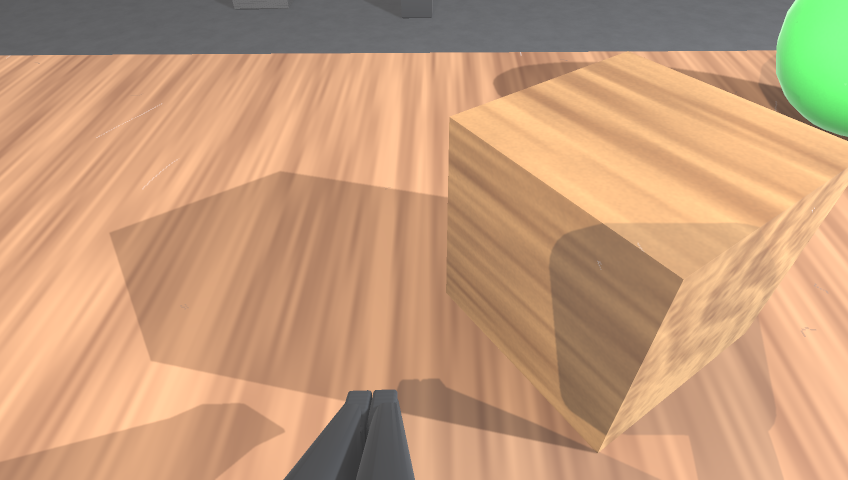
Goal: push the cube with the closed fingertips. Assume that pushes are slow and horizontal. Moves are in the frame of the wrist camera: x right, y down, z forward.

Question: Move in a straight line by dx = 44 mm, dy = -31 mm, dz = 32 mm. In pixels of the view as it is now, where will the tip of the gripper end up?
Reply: (554, 244)

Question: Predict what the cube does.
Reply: It slides, and turns clockwise by about 25° (seen from above).

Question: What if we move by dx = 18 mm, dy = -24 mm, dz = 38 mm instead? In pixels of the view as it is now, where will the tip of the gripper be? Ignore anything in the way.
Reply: (454, 273)

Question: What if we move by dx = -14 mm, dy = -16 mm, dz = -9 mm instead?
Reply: (286, 331)
